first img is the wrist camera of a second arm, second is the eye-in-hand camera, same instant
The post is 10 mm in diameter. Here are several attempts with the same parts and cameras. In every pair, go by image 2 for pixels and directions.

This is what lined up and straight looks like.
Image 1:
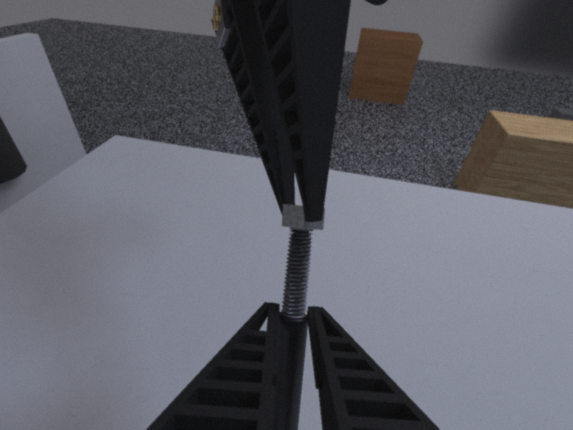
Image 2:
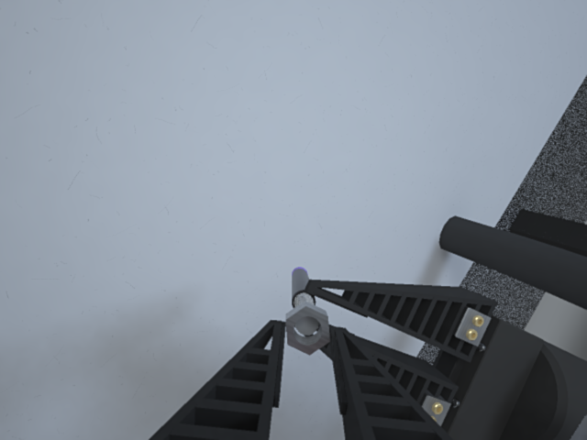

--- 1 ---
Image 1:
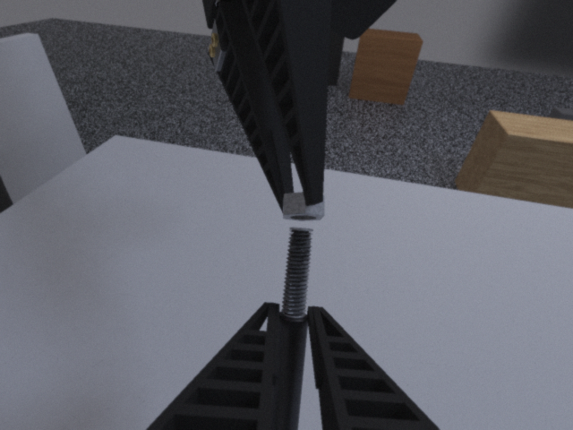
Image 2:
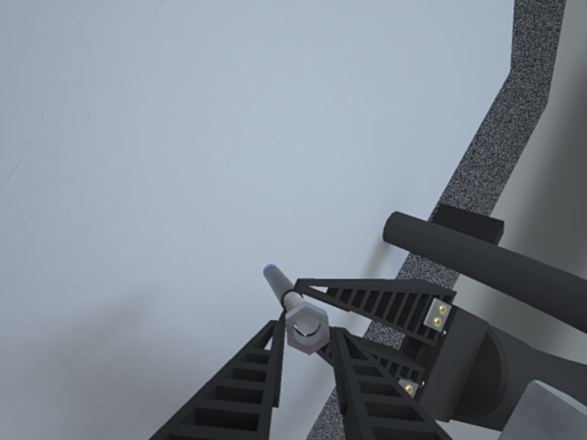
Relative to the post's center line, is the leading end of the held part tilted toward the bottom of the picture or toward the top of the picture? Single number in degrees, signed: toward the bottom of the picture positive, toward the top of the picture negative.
+1
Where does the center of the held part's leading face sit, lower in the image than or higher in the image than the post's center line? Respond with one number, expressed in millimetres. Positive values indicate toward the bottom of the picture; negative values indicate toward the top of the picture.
-1
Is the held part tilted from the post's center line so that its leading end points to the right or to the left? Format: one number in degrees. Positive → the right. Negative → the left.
+11

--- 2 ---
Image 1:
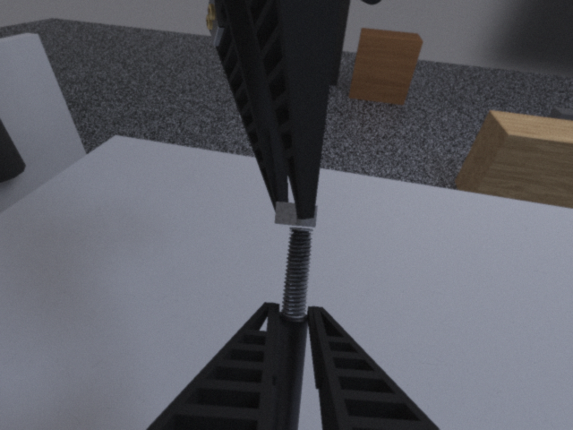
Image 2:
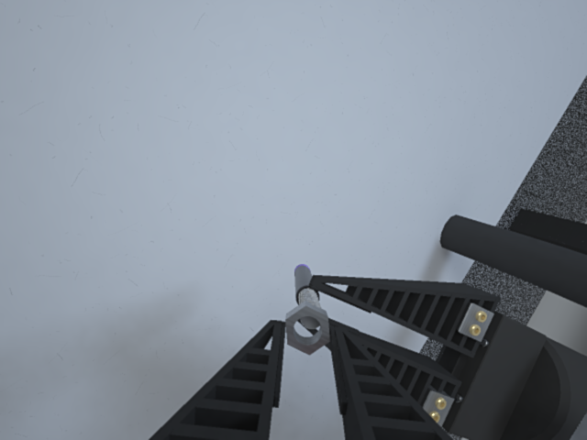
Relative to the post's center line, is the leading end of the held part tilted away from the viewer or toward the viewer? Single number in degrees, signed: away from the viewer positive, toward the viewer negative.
+1
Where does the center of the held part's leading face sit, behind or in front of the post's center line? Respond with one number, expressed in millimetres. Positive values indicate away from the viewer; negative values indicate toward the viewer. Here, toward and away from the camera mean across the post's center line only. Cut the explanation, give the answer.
+2
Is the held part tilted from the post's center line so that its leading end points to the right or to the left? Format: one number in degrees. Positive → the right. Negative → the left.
+1

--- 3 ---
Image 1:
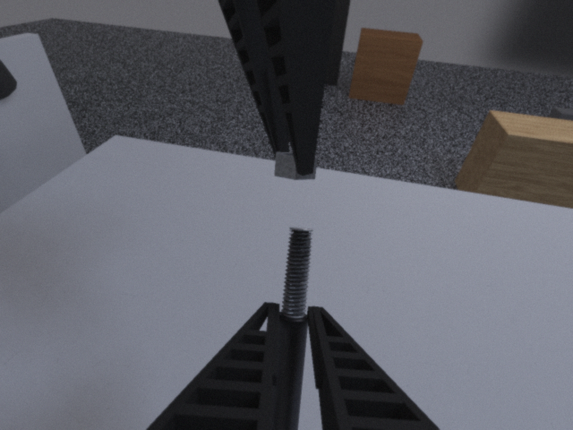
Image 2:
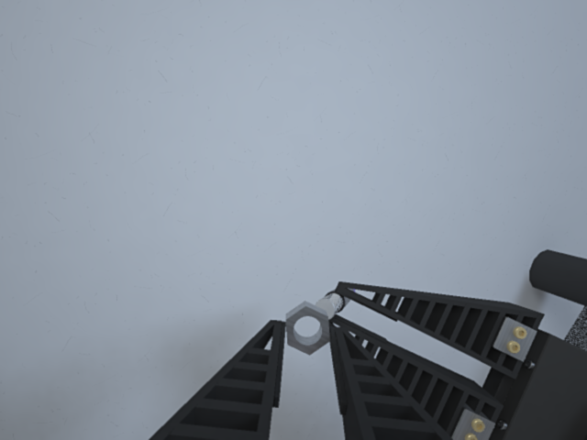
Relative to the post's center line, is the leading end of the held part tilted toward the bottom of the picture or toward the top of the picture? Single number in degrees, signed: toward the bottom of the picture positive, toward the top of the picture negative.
-8
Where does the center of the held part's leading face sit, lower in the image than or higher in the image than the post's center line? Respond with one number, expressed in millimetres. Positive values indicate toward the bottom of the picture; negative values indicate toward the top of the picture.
+3
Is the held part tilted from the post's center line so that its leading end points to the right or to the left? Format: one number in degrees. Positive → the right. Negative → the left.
-15

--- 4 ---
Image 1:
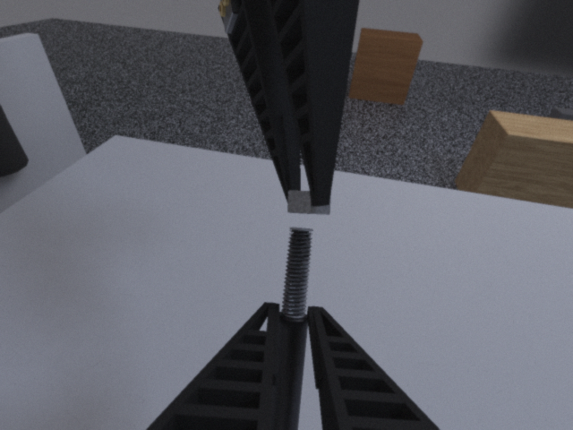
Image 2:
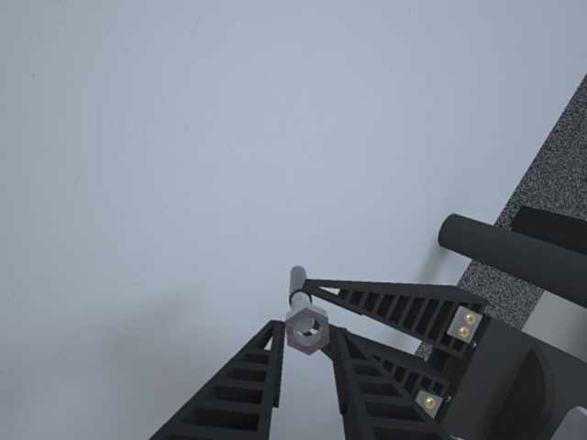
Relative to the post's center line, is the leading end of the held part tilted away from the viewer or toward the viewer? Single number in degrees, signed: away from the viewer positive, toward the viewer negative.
-3
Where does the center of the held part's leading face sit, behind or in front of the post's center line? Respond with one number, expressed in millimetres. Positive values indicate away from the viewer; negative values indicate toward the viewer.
-1
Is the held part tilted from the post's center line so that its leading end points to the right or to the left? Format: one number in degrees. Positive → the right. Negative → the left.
+1

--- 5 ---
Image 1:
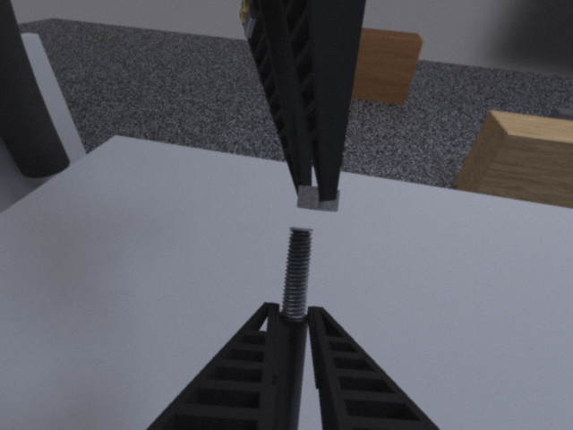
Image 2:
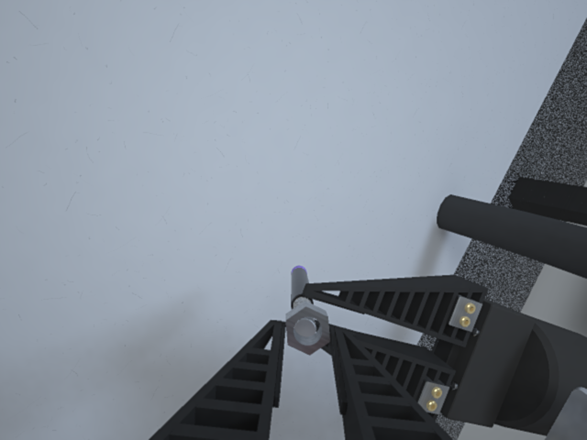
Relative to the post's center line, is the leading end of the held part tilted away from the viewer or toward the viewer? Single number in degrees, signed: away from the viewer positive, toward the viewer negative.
+1
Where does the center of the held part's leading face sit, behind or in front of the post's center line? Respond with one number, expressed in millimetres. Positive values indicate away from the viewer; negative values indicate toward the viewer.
-6
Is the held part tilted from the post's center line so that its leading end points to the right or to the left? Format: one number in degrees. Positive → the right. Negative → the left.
-1
